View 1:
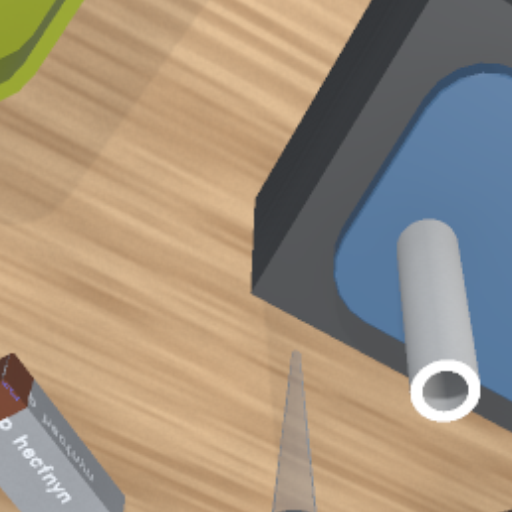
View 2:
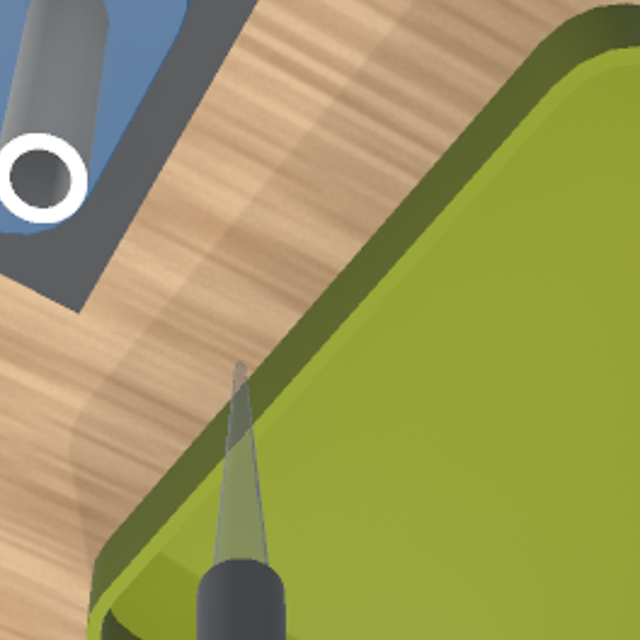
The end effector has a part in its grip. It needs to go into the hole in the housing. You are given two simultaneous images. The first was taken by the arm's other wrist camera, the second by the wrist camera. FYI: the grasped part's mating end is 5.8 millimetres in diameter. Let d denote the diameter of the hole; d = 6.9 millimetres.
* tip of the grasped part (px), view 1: (295, 354)
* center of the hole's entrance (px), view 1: (445, 391)
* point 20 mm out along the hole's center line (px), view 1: (454, 465)
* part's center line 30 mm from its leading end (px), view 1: (294, 476)
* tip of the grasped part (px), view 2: (240, 366)
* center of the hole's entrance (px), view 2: (40, 179)
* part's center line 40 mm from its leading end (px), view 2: (241, 575)
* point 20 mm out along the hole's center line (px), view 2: (26, 262)
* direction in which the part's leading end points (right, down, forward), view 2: [-0.01, -0.68, 0.73]
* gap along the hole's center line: 15.3 mm
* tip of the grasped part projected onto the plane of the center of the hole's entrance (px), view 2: (240, 300)
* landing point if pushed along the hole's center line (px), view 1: (296, 300)
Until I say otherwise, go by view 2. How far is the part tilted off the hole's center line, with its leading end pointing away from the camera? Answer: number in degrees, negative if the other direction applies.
0
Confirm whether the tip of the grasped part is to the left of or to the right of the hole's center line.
right
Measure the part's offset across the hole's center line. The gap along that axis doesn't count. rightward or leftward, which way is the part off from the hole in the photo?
rightward
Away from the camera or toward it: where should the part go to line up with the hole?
Toward it
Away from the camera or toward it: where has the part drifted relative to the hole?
Away from it
